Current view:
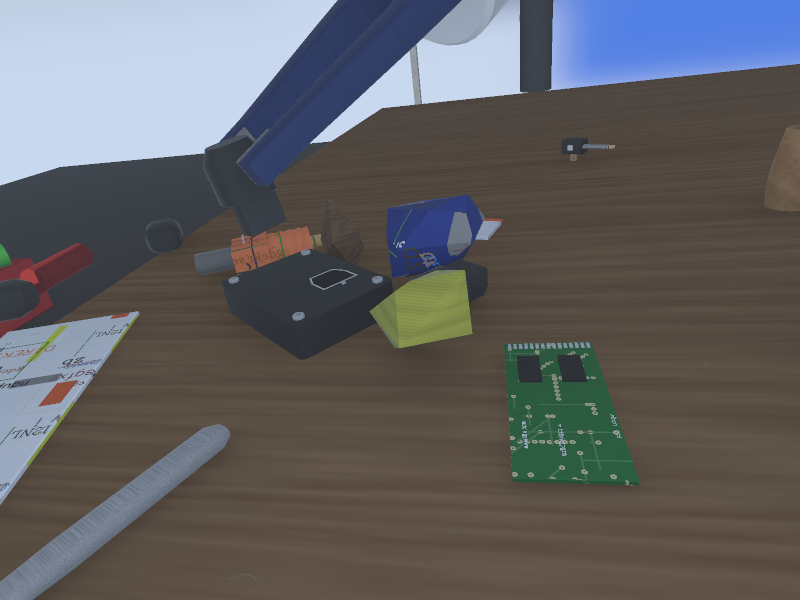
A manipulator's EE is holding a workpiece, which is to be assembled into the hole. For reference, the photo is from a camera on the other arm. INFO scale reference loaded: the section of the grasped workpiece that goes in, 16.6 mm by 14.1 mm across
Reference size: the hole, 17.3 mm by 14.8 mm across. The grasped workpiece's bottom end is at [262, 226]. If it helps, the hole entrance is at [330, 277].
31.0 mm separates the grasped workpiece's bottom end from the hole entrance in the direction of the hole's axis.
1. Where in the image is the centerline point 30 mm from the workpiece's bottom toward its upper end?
[232, 157]

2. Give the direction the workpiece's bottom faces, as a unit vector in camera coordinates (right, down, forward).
[0.26, 0.84, 0.48]

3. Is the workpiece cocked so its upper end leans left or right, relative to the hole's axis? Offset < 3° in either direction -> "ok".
Left

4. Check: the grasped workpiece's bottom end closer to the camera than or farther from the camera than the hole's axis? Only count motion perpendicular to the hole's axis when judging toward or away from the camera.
Closer
